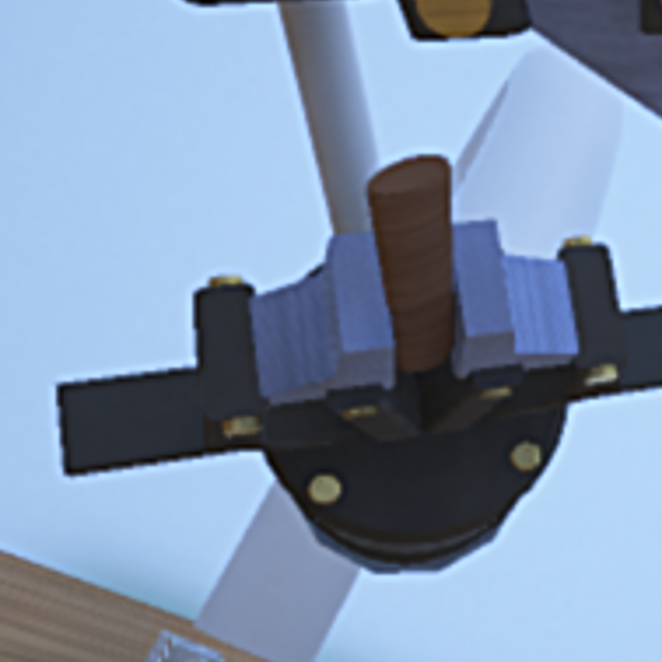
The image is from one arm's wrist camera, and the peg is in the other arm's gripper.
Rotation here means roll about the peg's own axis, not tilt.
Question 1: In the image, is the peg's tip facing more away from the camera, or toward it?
toward
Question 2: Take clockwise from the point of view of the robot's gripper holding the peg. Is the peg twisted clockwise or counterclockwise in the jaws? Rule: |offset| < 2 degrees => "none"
clockwise
